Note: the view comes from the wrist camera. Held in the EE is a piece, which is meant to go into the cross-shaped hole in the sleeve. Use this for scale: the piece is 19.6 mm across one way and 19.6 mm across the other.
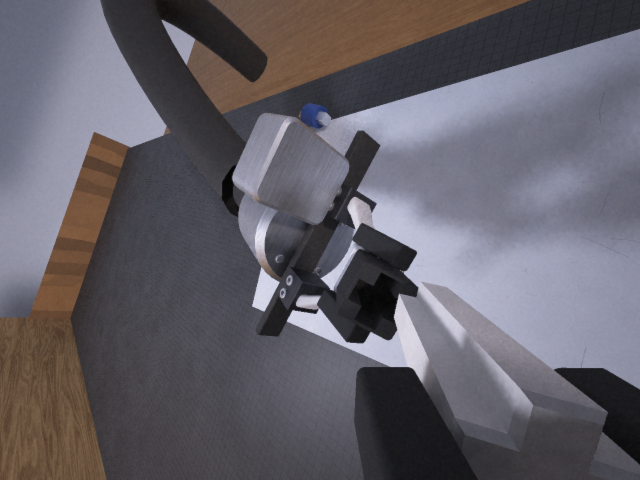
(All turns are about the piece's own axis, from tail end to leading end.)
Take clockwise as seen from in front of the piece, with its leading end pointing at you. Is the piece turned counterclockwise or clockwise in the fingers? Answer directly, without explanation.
Counterclockwise

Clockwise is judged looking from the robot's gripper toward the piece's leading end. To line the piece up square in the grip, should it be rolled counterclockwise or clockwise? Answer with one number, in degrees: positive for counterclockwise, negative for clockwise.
9.5

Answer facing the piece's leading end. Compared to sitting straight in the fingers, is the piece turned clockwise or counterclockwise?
Counterclockwise

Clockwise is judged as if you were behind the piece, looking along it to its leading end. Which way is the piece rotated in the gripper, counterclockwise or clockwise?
Clockwise
